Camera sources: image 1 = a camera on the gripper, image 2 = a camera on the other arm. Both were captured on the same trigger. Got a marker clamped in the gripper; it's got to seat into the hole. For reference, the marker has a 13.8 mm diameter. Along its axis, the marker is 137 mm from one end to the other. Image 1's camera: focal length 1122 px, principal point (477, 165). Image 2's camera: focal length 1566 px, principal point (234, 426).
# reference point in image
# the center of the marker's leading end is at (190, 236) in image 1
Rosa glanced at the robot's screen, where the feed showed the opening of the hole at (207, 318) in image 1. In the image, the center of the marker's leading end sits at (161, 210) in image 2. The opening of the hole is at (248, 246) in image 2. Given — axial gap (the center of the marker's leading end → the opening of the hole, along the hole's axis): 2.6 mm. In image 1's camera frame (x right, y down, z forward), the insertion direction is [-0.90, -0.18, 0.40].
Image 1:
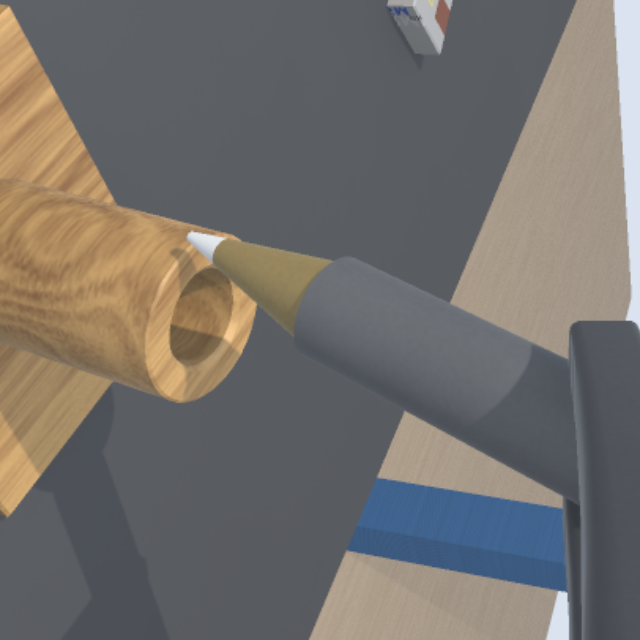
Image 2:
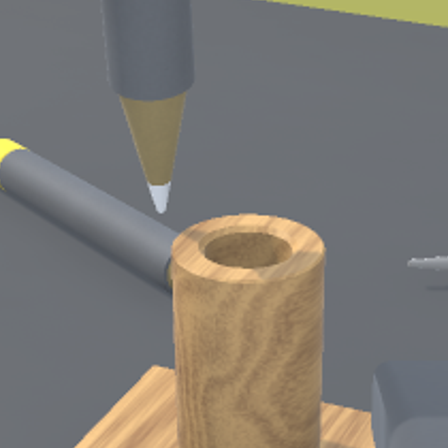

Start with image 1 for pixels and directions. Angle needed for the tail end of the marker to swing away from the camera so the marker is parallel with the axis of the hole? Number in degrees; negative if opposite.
3

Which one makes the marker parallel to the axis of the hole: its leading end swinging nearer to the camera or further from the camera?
Nearer

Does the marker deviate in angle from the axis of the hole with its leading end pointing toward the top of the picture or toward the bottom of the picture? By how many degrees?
10° up

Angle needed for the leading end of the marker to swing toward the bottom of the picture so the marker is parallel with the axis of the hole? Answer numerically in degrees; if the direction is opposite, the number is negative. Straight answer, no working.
10

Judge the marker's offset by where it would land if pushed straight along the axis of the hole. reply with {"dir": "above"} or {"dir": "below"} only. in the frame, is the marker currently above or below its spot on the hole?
{"dir": "above"}

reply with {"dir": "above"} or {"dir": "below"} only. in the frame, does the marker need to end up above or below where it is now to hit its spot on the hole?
{"dir": "below"}

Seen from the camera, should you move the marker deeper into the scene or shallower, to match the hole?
Deeper

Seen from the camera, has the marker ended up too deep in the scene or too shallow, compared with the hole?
Too shallow

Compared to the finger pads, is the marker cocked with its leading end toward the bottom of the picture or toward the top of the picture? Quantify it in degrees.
8° up

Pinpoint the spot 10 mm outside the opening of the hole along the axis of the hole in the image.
(263, 334)

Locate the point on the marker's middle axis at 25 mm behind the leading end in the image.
(330, 307)

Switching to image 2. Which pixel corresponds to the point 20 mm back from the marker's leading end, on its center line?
(153, 106)

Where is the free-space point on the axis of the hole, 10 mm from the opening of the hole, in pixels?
(247, 189)

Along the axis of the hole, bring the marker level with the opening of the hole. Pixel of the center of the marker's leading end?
(161, 224)

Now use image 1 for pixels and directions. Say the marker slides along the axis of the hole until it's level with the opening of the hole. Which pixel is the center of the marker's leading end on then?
(175, 232)

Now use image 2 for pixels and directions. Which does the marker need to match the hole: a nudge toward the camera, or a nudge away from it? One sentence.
It needs a nudge toward the camera.

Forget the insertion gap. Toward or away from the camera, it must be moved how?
Toward the camera

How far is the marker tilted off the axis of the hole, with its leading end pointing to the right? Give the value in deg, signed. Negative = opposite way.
1
